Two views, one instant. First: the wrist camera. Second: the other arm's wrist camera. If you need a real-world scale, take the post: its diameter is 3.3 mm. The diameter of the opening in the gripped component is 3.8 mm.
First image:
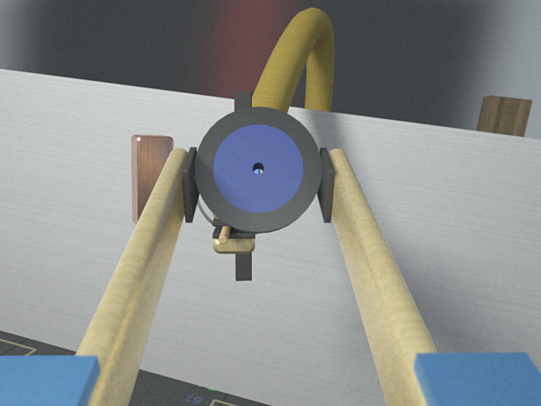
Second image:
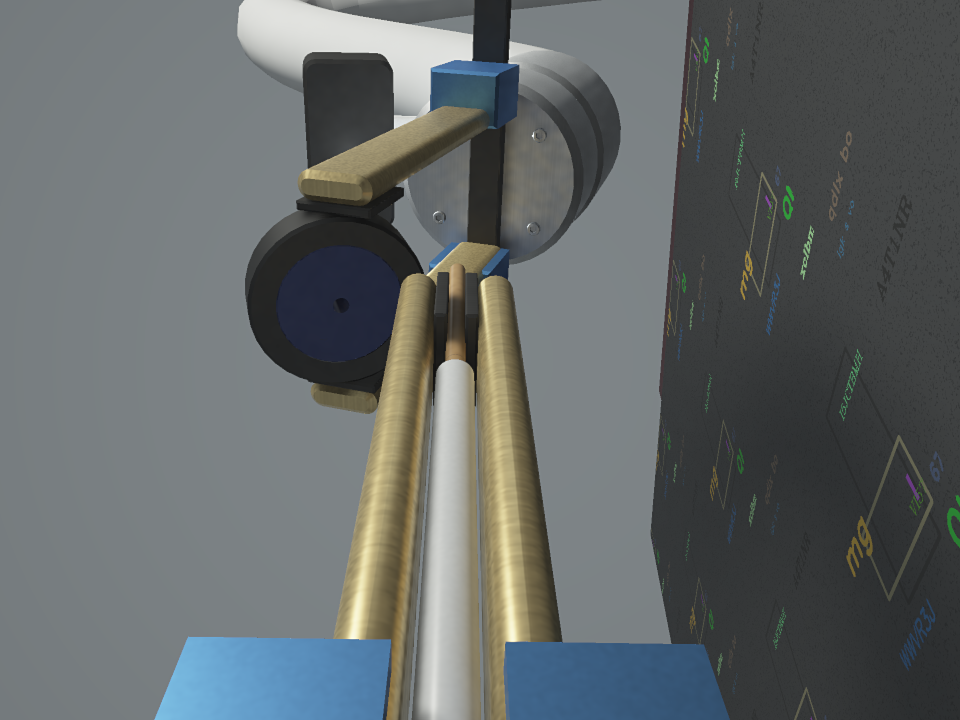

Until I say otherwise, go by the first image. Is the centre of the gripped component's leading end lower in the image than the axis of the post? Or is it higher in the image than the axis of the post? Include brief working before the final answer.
Leading end at (258, 174), post at (223, 240)
Gap along the axis ≈ 11.6 mm
Pushed straight on, it lands at (258, 171)
Its miss has a component of 68.8 px toward the top of the picture
Scale that way ≈ 2.6 px/mm
Offset = 68.8 / 2.6 = 26.5 mm
So: higher
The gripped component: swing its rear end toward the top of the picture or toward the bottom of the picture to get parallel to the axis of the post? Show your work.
Leading end at (258, 174)
10 mm back along its center line: (258, 169)
If it were straight, that would be at (258, 177)
The difference has a component of 8.5 px toward the top of the picture
At about 3.03 px/mm, that's 8.5 / 3.03 = 2.8 mm
Its rear end leans asin(2.8 / 10) = 16° that way, so its leading end points toward the bottom of the picture
So: down
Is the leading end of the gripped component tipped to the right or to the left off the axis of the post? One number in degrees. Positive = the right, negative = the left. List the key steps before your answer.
Leading end at (258, 174)
10 mm back along its center line: (258, 169)
If it were straight, that would be at (258, 177)
The difference has a component of 0.3 px to the left
At about 3.04 px/mm, that's 0.3 / 3.04 = 0.1 mm
Its rear end leans asin(0.1 / 10) = 1° that way, so its leading end points to the right
So: 1
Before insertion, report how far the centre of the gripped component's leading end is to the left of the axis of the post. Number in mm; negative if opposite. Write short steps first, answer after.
Leading end at (258, 174), post at (223, 240)
Gap along the axis ≈ 11.6 mm
Pushed straight on, it lands at (258, 171)
Its miss has a component of 36.4 px to the right
Scale that way ≈ 2.64 px/mm
Offset = 36.4 / 2.64 = 13.8 mm
So: -13.8
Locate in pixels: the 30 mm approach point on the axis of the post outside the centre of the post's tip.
(215, 263)
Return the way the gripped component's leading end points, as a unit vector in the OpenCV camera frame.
[-0.01, 0.12, 0.99]
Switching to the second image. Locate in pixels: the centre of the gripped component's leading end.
(341, 305)
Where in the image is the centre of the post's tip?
(457, 270)
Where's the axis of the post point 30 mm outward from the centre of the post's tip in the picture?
(458, 227)
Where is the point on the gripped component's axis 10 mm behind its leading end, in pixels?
(334, 289)
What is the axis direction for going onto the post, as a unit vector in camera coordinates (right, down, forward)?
[0.02, 0.44, -0.90]
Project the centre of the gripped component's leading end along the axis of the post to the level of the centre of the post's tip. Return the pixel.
(333, 326)
